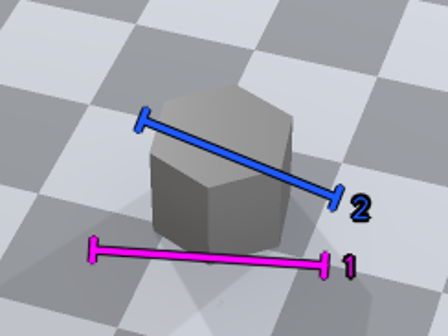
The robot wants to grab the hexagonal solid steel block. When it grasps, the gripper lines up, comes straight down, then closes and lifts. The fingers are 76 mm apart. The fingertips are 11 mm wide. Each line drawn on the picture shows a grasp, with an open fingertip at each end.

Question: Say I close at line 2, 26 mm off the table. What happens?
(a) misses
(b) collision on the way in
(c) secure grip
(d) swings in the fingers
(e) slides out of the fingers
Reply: c
